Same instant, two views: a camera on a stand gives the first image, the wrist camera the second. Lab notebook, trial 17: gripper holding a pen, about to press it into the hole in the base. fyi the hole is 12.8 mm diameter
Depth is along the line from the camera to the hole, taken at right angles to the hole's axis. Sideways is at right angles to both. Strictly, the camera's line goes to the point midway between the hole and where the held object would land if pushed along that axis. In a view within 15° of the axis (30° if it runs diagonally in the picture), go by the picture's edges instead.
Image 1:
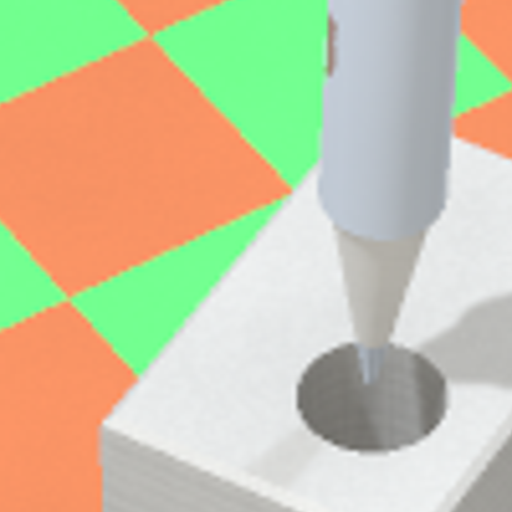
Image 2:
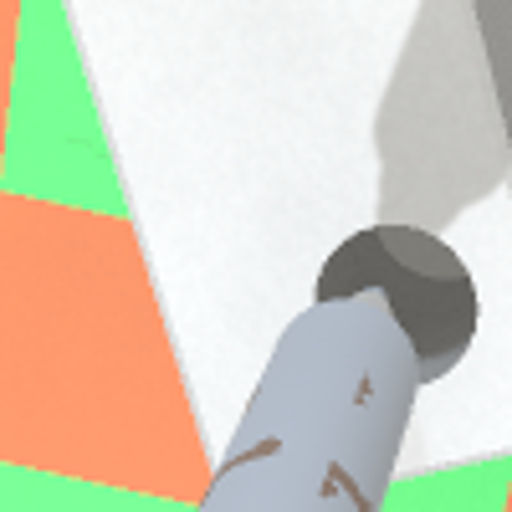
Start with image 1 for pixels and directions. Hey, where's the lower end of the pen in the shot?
(370, 379)
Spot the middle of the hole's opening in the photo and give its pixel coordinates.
(372, 396)
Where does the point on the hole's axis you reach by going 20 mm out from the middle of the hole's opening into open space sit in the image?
(377, 227)
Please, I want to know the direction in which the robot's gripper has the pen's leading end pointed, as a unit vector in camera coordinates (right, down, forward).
[0.01, 0.62, 0.79]
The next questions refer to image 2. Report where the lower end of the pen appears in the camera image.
(377, 292)
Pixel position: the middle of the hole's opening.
(395, 307)
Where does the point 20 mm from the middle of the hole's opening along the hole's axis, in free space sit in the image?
(361, 380)
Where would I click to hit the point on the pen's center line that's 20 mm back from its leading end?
(349, 363)
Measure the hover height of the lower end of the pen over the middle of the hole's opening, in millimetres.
0.2
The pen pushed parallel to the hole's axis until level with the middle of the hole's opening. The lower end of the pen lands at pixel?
(377, 291)
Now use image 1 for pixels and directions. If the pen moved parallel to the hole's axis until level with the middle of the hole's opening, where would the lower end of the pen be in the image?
(370, 380)
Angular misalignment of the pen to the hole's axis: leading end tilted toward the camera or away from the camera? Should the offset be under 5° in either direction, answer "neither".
neither
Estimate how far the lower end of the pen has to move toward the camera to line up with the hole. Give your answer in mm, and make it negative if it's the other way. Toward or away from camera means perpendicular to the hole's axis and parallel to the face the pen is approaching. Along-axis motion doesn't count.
1.8
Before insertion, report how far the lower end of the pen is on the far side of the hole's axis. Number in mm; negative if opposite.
1.8
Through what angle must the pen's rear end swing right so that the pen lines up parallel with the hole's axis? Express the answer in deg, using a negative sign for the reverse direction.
-1.3
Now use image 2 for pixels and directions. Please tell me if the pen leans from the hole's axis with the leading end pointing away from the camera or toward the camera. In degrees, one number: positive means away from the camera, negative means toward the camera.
0.9
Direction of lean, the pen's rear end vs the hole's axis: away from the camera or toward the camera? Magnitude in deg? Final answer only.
0.9° toward
